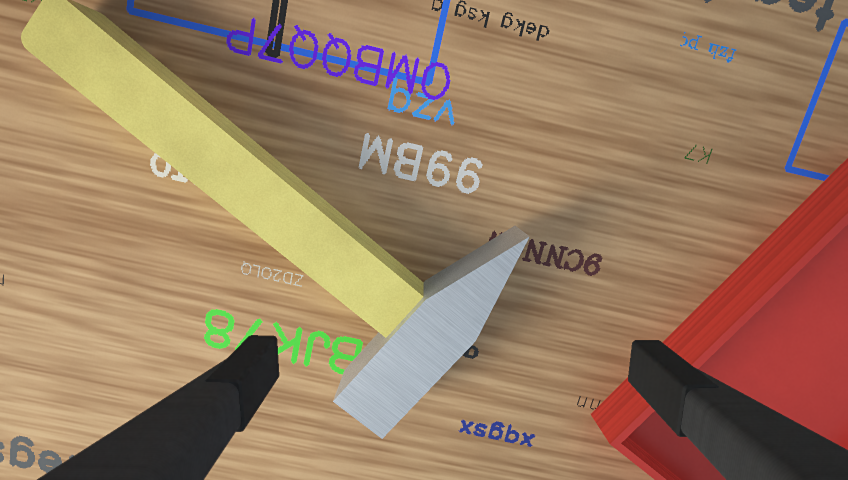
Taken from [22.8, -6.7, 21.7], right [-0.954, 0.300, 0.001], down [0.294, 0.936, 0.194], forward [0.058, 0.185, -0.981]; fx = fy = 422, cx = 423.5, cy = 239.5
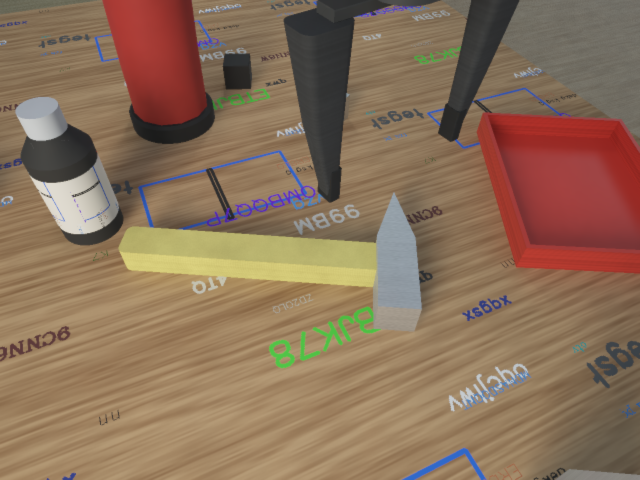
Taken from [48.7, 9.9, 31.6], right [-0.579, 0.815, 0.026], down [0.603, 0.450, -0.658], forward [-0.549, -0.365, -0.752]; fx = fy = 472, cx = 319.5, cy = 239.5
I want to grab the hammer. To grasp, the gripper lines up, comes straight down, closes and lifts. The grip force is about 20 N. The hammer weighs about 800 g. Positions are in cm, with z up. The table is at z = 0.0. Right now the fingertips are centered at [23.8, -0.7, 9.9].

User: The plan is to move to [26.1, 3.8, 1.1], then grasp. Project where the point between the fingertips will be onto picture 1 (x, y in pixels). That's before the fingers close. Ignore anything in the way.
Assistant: [424, 369]

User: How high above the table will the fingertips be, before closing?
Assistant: 1.1 cm

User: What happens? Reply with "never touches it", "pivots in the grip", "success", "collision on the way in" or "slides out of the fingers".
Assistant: pivots in the grip

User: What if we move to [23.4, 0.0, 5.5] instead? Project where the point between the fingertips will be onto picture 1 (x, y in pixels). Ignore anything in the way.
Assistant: [459, 322]

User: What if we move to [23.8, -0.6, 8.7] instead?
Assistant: [452, 346]

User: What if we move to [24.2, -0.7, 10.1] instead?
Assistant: [440, 367]

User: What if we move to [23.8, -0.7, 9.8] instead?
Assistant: [454, 357]
